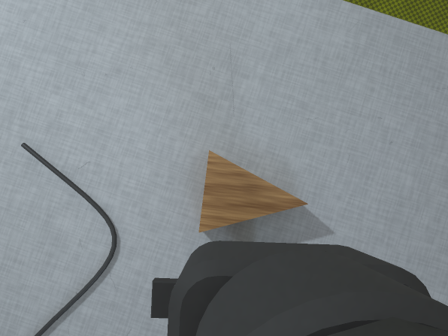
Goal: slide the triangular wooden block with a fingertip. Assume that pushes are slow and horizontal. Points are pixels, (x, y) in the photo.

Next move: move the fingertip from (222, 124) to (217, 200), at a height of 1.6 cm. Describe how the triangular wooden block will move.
It slides, and turns counterclockwise by about 50° (seen from above).
